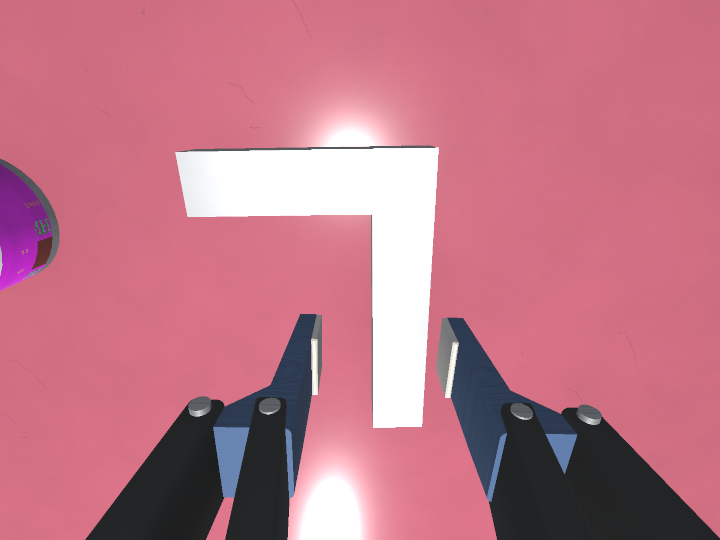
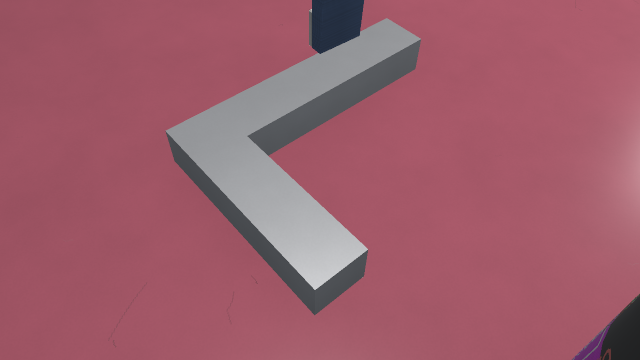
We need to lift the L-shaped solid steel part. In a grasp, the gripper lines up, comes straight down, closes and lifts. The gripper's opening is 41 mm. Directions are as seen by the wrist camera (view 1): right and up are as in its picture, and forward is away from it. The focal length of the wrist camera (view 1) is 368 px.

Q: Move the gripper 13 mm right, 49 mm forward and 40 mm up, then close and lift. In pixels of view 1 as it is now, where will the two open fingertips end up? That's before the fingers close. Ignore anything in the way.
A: [358, 238] and [443, 241]

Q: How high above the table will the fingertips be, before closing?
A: 13 mm

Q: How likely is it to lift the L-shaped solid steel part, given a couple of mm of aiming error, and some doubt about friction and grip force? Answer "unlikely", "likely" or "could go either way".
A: could go either way

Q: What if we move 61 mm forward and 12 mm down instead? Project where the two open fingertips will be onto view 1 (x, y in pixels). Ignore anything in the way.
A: [334, 340] and [413, 342]

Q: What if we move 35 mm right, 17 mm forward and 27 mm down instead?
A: [413, 401] and [516, 403]
